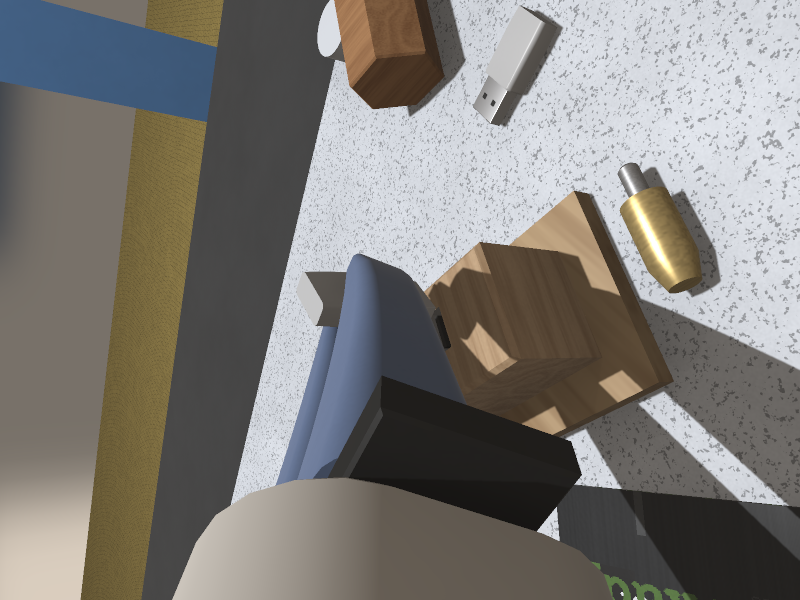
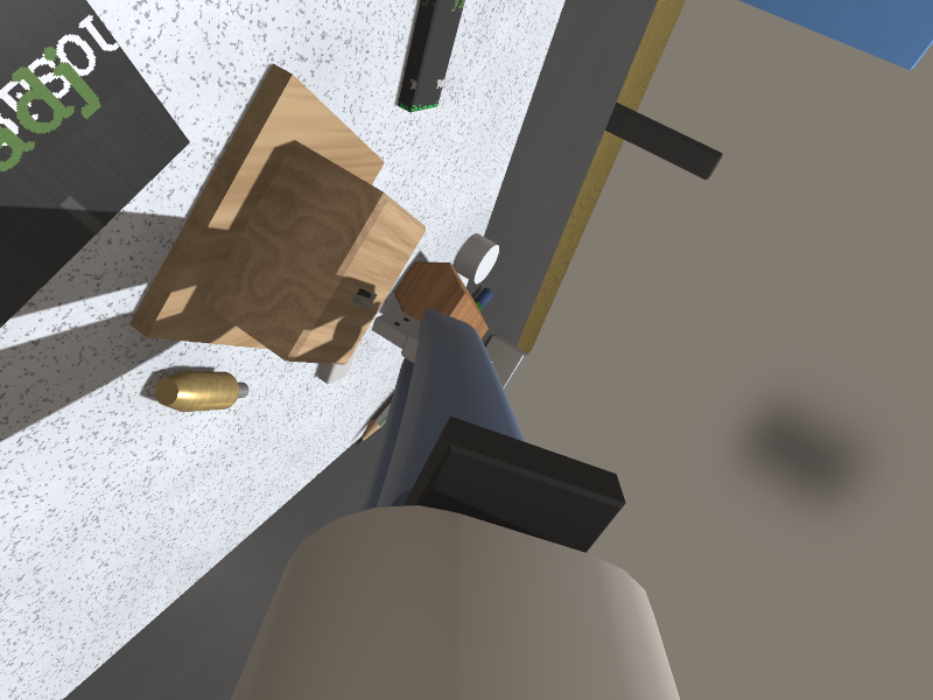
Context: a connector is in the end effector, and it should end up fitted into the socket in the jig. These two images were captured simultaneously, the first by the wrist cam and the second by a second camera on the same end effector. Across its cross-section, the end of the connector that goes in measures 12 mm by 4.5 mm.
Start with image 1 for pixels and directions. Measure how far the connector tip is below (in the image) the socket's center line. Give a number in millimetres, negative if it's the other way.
-8

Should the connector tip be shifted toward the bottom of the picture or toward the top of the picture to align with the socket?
Down

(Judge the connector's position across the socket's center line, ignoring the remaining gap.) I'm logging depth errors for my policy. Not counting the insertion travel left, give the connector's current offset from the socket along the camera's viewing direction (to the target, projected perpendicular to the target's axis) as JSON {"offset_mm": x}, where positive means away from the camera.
{"offset_mm": 1}

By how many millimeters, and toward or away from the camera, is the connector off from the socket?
1 mm away from the camera.

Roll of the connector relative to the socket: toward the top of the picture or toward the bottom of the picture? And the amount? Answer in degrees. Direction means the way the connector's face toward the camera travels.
Up, 23°

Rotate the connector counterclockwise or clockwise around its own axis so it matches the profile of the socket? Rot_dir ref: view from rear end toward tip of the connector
Clockwise

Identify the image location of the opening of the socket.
(440,330)

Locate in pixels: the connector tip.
(423,300)

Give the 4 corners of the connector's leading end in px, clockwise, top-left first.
(416,280), (436,307), (430,320), (410,293)

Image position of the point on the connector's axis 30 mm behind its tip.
(325,298)

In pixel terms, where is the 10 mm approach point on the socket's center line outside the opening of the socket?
(410,329)

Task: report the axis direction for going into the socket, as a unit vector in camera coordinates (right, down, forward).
[0.82, 0.04, 0.58]

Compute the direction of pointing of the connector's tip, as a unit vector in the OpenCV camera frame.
[0.83, 0.02, 0.56]

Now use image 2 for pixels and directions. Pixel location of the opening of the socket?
(364,298)

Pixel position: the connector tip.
(384,318)

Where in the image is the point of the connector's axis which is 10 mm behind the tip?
(411,335)

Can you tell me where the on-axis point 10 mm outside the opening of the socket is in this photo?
(391,316)

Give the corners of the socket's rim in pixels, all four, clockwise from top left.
(360,288), (377,294), (369,308), (351,302)

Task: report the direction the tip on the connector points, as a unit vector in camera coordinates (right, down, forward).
[-0.83, -0.50, 0.25]

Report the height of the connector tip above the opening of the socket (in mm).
5 mm

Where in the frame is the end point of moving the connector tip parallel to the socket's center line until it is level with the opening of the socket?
(370,309)

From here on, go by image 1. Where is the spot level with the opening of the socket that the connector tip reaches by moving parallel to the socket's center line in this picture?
(438,301)

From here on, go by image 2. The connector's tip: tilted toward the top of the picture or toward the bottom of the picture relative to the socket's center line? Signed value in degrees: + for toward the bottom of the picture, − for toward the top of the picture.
1

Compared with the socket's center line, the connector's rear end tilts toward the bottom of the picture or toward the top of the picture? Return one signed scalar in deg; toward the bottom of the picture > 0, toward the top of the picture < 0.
-1
